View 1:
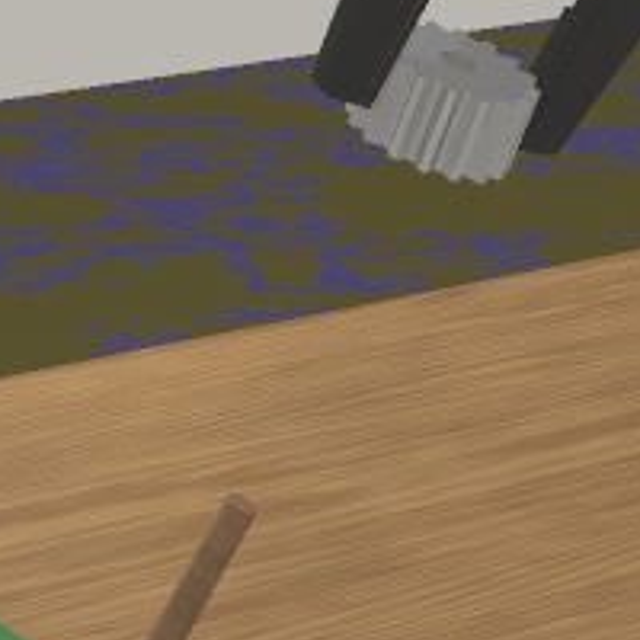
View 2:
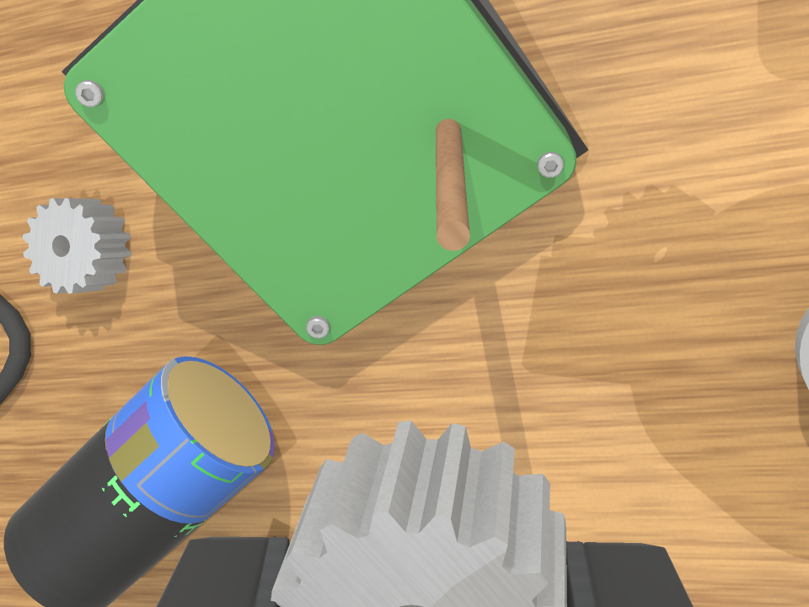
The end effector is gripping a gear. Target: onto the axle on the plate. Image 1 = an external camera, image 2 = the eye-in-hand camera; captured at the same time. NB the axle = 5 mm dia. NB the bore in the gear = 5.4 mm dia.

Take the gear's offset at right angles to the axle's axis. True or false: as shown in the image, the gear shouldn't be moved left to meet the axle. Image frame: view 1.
True
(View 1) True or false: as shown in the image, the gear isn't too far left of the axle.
False
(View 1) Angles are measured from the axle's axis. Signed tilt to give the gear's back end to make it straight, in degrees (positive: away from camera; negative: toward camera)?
+3°
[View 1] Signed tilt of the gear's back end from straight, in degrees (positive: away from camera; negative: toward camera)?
-3°
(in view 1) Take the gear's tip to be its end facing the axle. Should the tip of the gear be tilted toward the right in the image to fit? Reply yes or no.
no
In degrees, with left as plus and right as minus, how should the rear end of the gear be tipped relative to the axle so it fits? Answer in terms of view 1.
-7°
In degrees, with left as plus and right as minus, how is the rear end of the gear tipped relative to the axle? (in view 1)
+7°
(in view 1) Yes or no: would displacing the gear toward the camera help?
No
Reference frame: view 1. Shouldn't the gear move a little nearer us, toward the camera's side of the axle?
No
